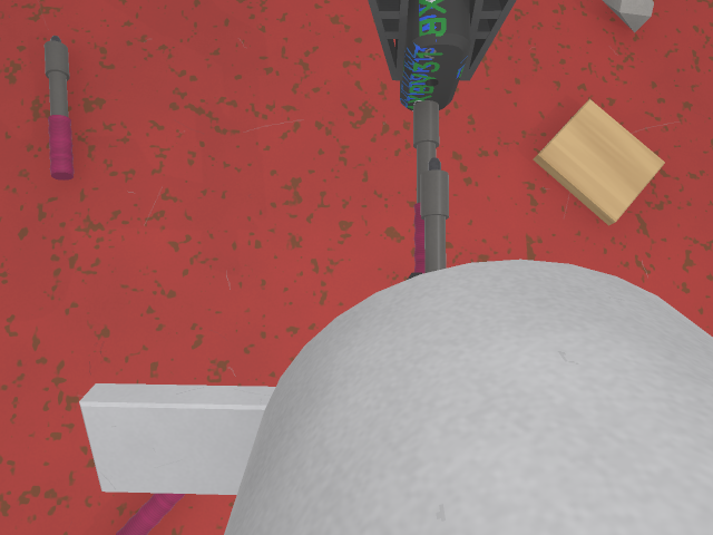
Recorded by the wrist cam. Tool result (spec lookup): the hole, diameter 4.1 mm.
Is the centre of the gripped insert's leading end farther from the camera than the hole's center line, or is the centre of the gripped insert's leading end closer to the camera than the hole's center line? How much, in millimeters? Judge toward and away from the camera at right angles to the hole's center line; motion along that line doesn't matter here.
Farther, 6.3 mm
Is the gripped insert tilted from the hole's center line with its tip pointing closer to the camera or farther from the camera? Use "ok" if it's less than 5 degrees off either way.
ok
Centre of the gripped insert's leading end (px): [434, 159]
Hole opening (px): [431, 82]
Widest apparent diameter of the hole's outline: 14 px
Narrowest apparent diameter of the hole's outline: 7 px
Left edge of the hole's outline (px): [424, 83]
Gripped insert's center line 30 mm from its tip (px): [435, 258]
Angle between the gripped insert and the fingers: 60 degrees
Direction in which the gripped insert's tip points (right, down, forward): [0.02, -0.99, 0.15]
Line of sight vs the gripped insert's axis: 69 degrees
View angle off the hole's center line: 61 degrees
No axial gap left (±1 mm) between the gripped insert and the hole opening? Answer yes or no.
No
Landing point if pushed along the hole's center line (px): [433, 93]
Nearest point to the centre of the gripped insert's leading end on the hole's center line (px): [432, 151]
